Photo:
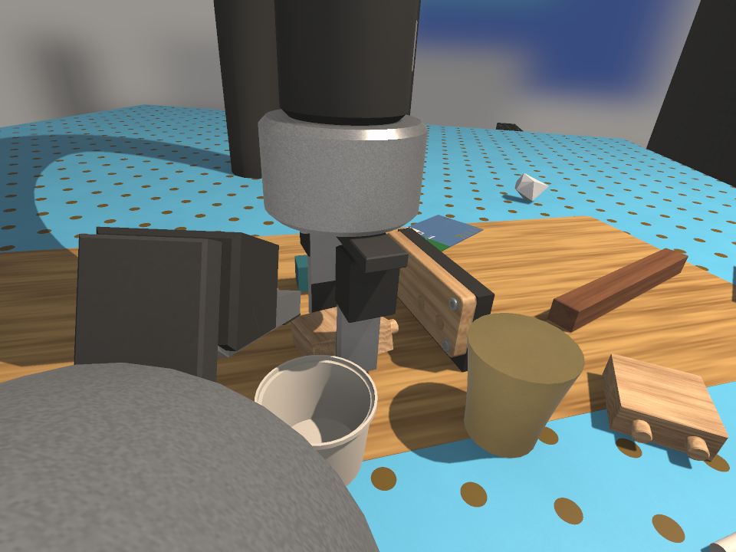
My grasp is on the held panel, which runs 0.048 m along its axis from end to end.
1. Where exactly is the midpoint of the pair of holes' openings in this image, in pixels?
[429, 312]

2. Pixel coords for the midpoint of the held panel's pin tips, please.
[386, 320]

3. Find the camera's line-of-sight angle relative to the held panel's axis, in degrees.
66.2

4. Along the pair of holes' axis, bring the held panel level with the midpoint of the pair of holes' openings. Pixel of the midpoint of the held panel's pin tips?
[425, 312]

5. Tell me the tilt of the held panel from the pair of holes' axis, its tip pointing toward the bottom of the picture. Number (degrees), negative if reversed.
-4.4

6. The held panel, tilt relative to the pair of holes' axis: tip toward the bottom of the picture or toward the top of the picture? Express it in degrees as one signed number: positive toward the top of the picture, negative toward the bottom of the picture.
4.4

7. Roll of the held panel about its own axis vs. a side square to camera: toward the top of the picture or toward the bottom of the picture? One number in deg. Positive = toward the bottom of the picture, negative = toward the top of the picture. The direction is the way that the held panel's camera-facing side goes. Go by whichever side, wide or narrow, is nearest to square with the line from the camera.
23.8

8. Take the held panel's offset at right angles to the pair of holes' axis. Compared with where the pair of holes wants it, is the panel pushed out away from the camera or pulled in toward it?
Pushed out

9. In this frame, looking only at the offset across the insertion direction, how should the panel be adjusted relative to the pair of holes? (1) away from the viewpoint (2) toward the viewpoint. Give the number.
2

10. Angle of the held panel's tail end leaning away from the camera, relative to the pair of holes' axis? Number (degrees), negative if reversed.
-1.8

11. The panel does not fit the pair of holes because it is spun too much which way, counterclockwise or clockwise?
counterclockwise

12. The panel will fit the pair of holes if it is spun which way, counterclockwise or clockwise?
clockwise

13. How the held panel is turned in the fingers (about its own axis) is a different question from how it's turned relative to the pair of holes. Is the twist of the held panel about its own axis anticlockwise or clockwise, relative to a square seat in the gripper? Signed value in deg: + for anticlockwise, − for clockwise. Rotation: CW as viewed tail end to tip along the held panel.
16.0
